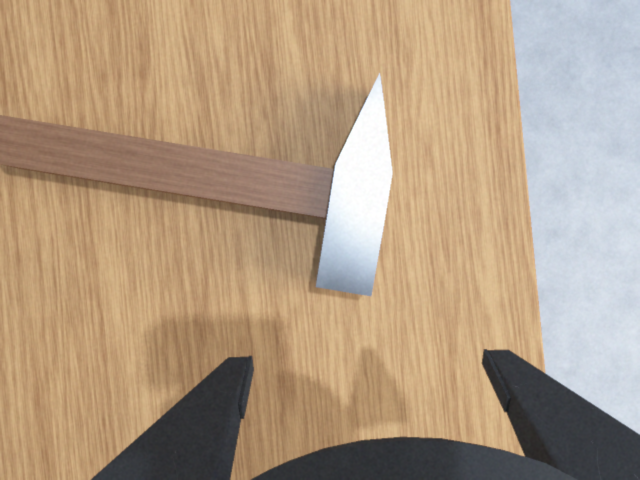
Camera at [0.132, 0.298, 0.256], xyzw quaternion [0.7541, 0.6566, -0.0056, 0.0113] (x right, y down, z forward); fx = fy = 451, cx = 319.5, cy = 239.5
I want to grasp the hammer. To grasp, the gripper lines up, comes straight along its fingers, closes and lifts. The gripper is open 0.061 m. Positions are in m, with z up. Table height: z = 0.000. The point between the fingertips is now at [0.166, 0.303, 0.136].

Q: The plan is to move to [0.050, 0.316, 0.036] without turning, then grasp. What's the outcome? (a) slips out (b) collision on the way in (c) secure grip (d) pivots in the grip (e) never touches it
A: e
